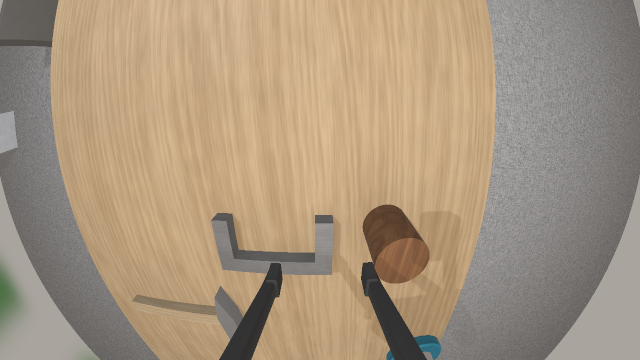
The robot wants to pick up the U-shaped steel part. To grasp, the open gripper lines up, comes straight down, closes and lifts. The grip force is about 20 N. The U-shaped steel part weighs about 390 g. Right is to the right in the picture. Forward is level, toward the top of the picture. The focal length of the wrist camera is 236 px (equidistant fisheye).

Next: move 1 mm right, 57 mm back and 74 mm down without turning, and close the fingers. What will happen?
A finger hits the U-shaped steel part on the way in.
